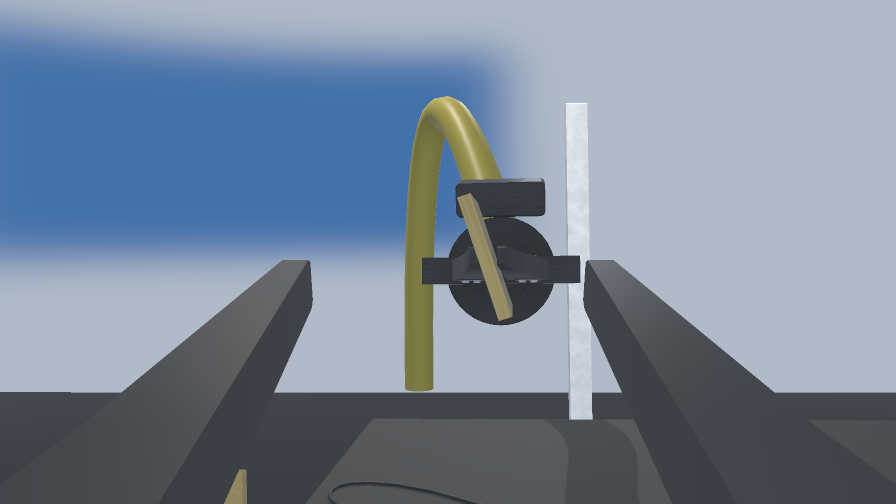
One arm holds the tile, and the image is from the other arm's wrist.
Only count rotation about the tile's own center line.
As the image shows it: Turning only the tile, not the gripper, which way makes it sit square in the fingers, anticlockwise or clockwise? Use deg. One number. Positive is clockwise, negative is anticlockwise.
+18
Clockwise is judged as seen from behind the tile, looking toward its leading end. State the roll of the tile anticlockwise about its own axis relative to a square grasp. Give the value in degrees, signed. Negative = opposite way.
-18
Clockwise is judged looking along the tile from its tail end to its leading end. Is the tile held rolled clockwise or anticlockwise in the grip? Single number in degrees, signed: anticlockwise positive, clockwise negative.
-18
